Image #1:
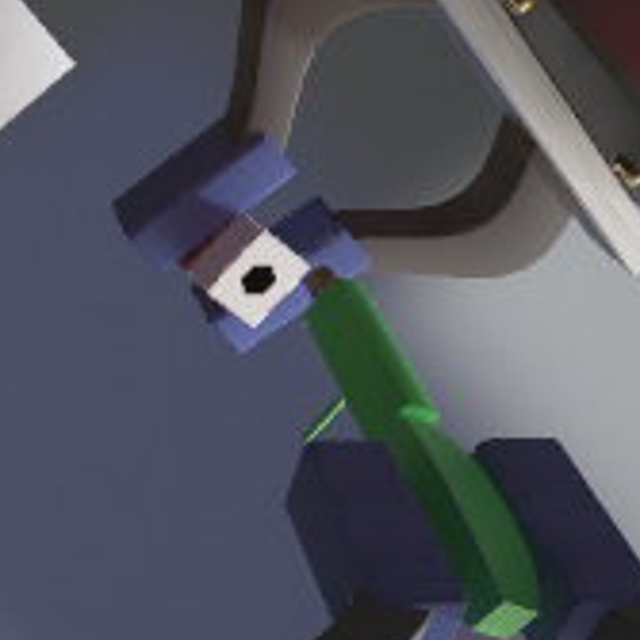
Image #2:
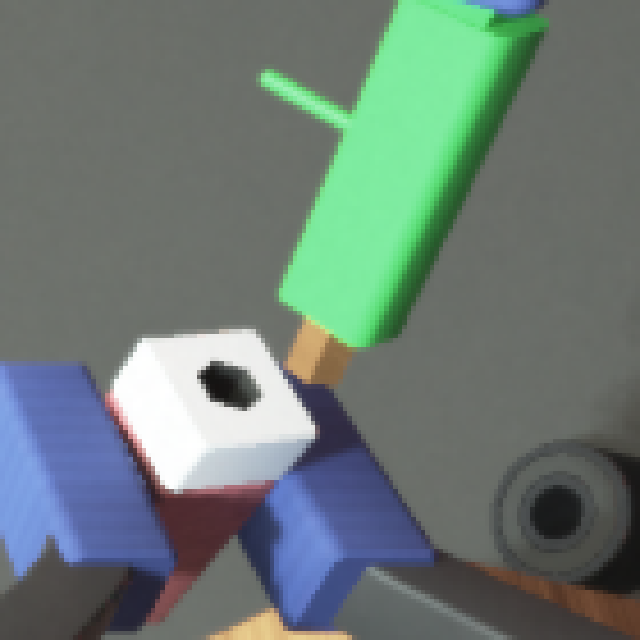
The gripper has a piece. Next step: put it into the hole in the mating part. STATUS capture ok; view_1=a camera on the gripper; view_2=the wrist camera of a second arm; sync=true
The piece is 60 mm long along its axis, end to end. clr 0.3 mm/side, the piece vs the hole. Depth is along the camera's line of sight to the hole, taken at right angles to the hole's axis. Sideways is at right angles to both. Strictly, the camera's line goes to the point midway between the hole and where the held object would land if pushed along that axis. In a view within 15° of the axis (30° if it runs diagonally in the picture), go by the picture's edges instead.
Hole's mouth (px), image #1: (258, 279)
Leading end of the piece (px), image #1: (319, 278)
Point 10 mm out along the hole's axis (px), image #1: (290, 309)
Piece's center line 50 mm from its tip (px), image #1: (465, 547)
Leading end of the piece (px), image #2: (313, 369)
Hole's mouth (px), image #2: (229, 385)
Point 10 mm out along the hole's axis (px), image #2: (283, 311)
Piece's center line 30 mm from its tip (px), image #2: (466, 27)
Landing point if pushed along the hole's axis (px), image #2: (259, 438)
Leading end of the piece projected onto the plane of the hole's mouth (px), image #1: (287, 251)
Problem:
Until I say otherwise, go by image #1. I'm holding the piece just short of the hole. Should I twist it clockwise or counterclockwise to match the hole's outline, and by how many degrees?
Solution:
Clockwise, 15 degrees.
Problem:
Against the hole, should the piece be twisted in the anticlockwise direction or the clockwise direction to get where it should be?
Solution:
clockwise
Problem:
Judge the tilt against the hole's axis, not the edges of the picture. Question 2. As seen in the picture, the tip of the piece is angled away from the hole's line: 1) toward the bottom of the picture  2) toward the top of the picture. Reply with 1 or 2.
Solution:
2
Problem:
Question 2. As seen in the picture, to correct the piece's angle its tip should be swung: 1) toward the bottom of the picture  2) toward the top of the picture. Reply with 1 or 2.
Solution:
1
